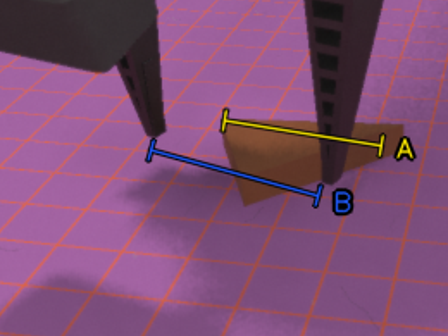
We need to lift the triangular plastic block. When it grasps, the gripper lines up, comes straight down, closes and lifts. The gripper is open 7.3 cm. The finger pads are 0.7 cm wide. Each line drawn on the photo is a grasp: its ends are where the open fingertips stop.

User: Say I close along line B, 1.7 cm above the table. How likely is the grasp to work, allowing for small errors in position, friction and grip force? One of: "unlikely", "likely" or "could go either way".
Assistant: unlikely
